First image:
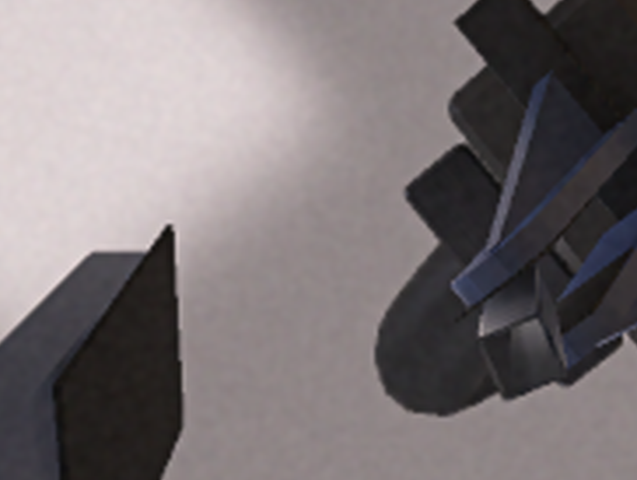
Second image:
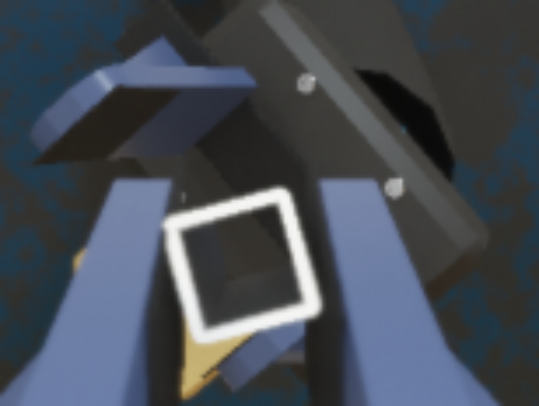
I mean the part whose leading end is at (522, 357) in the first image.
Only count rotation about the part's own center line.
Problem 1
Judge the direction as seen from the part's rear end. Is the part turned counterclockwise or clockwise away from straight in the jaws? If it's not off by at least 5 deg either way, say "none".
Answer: counterclockwise

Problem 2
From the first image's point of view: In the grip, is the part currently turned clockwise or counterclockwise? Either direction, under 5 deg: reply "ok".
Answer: clockwise
